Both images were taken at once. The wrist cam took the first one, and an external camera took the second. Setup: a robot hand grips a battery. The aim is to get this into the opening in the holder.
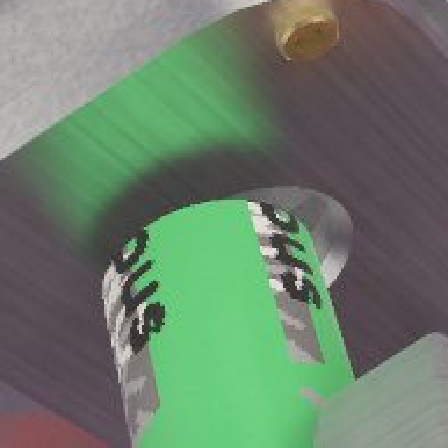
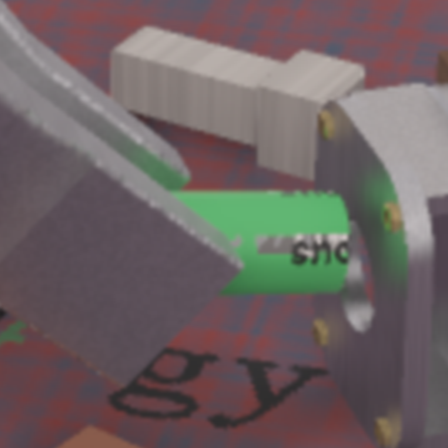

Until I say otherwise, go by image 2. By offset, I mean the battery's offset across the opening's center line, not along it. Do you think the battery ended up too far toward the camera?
Yes
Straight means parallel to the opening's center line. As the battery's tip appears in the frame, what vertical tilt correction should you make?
Tip tilted up
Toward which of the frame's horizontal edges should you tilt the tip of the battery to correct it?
Toward the top edge
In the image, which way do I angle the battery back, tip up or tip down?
Tip up
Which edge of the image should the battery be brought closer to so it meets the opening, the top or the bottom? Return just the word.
bottom
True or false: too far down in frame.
False
